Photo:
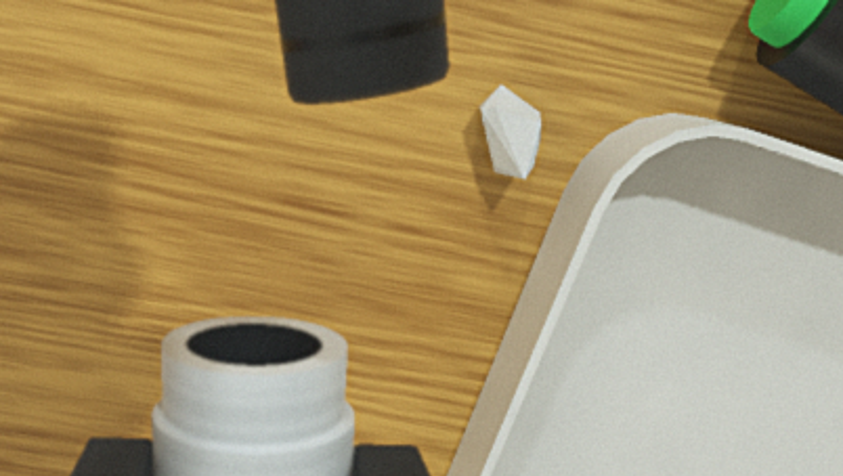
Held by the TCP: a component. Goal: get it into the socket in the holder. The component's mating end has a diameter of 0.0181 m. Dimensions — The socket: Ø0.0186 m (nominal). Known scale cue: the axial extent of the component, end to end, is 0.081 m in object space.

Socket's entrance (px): (254, 343)
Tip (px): (368, 87)
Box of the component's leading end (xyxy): [293, 72, 445, 104]
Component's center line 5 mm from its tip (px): (363, 40)
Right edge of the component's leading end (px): (445, 74)
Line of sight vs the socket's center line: 72 deg
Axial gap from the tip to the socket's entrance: 34.1 mm
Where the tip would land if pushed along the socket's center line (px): (352, 375)
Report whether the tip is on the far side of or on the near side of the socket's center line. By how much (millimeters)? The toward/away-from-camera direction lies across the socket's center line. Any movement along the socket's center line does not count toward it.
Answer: Near side, 11.5 mm
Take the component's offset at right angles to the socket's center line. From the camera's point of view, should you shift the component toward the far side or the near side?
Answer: The far side
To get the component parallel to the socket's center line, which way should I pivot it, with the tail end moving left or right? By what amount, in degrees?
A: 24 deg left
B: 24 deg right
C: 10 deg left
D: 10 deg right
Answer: D
